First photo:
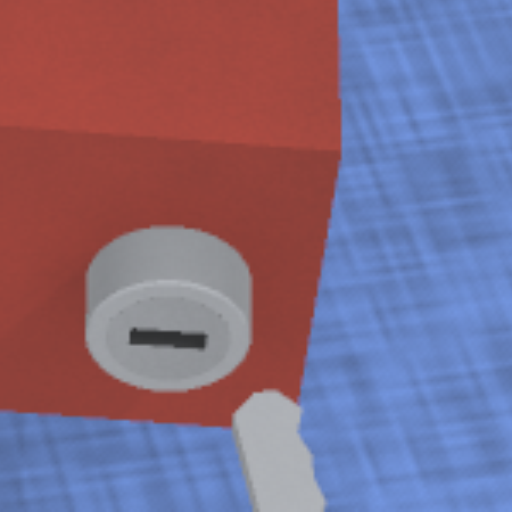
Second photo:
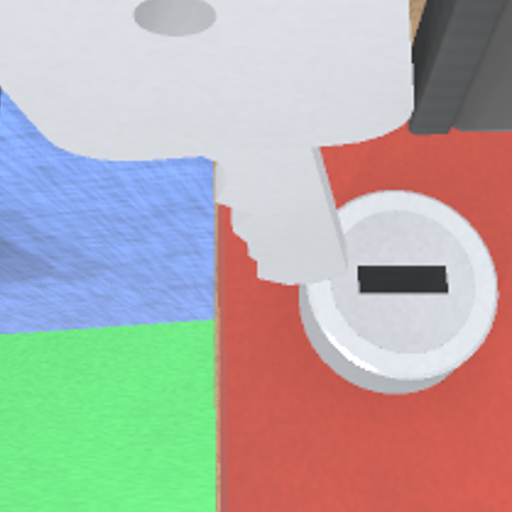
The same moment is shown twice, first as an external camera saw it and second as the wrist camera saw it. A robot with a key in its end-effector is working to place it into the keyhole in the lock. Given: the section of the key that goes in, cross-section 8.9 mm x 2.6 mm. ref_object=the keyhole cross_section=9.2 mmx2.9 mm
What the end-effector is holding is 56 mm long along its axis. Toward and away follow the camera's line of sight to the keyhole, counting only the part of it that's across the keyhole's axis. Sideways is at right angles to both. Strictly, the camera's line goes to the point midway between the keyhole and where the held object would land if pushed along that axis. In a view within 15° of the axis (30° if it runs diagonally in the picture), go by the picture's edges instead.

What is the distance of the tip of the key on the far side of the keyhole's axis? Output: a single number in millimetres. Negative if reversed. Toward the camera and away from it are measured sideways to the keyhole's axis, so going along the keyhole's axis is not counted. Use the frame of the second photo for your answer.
-6.9
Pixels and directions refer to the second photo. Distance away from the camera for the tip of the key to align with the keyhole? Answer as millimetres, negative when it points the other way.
+6.9
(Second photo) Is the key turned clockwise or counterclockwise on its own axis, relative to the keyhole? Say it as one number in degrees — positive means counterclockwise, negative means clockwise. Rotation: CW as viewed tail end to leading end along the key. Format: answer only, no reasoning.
0.0
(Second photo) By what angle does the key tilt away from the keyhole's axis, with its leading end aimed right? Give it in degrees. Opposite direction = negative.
+10.5
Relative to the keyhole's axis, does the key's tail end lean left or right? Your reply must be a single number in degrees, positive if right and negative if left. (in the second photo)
-10.5
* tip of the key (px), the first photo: (264, 398)
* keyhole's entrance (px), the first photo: (168, 338)
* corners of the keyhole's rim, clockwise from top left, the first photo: (131, 327), (207, 333), (205, 349), (128, 343)
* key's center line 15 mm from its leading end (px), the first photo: (291, 498)
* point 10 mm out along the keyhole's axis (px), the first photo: (167, 402)
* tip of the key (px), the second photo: (301, 270)
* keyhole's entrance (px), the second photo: (402, 279)
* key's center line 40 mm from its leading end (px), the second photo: (220, 85)
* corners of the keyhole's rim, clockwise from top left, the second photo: (357, 266), (445, 265), (448, 293), (359, 293)
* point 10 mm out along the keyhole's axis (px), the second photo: (421, 251)
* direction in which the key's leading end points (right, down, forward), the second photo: [0.18, 0.46, 0.87]
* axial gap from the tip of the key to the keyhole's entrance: 9.6 mm
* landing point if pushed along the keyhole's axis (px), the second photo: (293, 295)
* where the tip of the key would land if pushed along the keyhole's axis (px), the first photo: (263, 336)
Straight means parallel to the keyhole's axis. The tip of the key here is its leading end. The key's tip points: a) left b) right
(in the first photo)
a
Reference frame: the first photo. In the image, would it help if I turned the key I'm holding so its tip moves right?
Yes
